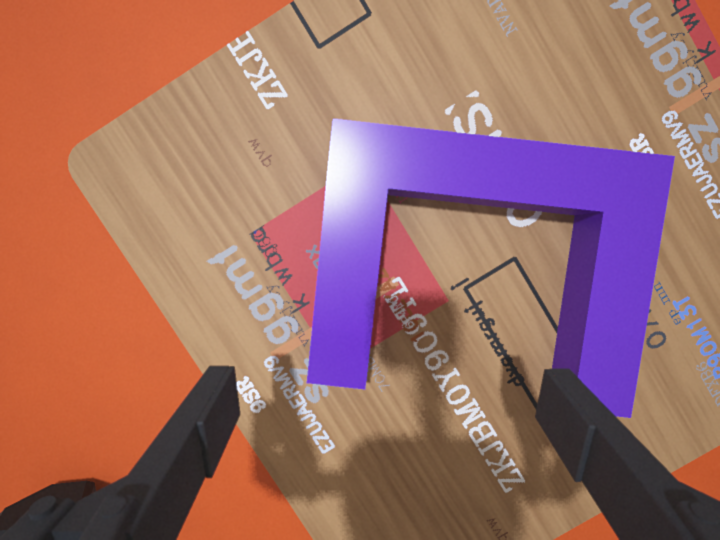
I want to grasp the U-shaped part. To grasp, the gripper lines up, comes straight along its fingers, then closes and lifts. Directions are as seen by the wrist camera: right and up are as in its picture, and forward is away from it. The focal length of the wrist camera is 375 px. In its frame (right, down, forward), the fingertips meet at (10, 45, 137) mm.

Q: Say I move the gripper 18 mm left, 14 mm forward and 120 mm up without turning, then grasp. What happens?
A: The fingers miss it, and close on air.
